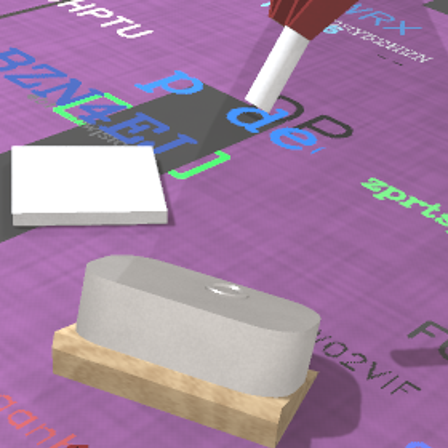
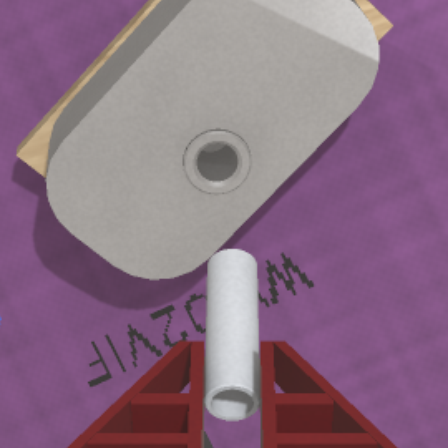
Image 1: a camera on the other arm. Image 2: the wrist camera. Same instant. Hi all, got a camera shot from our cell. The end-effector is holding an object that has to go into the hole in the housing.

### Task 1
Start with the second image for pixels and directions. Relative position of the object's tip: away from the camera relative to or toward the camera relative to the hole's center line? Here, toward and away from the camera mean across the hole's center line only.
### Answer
toward

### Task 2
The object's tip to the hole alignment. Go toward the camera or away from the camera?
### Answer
away

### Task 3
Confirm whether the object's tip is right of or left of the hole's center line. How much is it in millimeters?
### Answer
left, 1 mm

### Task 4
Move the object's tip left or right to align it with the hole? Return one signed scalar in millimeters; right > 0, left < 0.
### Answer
+1

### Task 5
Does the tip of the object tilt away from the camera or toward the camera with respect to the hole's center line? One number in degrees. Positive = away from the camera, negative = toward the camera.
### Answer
-16

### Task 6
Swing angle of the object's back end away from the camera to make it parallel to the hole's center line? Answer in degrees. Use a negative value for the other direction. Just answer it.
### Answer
-16
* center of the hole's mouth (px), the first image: (227, 288)
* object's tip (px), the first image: (256, 106)
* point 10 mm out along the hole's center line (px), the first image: (235, 252)
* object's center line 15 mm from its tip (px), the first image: (287, 51)
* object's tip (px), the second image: (232, 267)
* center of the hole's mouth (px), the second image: (217, 163)
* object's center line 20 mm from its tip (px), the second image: (232, 376)
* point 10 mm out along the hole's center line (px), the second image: (222, 186)
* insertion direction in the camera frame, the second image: [-0.10, -0.43, 0.90]
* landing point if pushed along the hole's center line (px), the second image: (205, 142)
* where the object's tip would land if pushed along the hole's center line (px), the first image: (217, 289)
